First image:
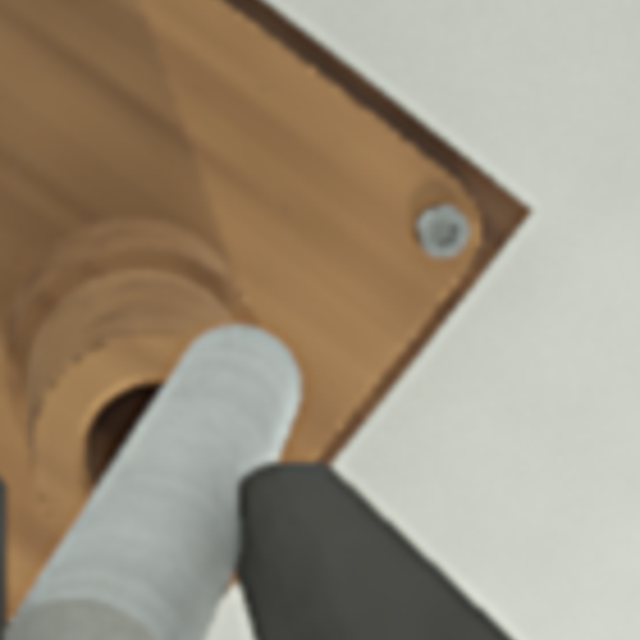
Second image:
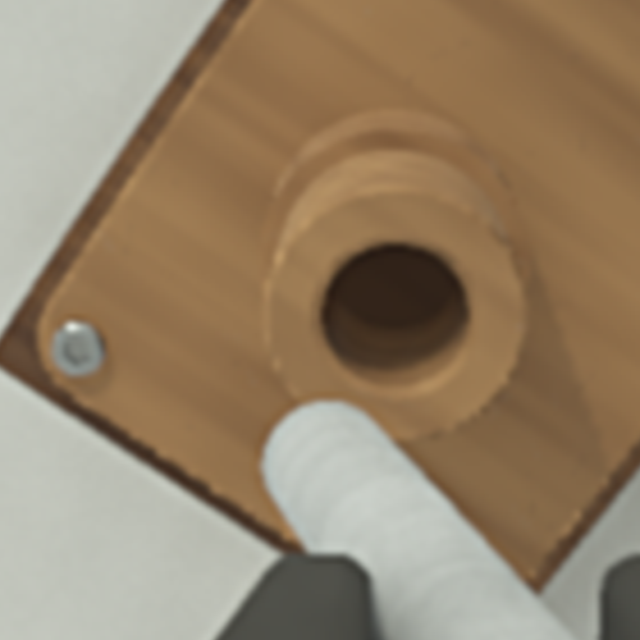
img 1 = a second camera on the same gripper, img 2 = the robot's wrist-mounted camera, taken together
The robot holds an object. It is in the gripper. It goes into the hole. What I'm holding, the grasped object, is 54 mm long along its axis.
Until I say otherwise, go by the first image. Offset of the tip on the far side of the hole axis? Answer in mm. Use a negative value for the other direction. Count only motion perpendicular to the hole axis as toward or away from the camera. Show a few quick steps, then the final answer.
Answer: The first image: tip at (238, 385), hole at (155, 453)
The second image: tip at (324, 462), hole at (395, 317)
Let g be the gap along the axis, d the offset away from the first image's camera, and s the offset to the right in the first image
s ≈ 8.3 mm
In the first image it looks -3.8 mm out along the axis: 0.34 g + 0.94 d - 0.08 s = -3.8
In the second image it looks 11.3 mm out along the axis: 0.23 g - 0.93 d + 0.28 s = 11.3
Solving: g = 10.4 mm, d = -7.1 mm
So: -7.1
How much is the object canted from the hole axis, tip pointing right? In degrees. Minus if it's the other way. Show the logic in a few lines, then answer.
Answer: Tip at (238, 385)
30 mm back along its center line: (170, 517)
If it were straight, that would be at (295, 523)
The difference has a component of 117.7 px left
At about 15.62 px/mm, that's 117.7 / 15.62 = 7.5 mm
Its back end leans asin(7.5 / 30) = 14° that way, so its tip points right
So: 14
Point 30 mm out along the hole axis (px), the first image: (187, 592)
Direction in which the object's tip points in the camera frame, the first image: [0.26, -0.35, 0.90]
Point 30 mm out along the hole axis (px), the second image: (398, 420)
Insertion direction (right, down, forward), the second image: [0.00, -0.38, 0.92]
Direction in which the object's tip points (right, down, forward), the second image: [-0.26, -0.37, 0.89]
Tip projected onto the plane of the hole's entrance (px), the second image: (328, 424)
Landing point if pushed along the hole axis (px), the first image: (224, 350)
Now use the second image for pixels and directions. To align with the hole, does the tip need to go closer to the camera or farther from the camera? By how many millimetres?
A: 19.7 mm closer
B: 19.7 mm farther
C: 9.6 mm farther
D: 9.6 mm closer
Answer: D
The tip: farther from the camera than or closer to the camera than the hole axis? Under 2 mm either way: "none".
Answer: Farther
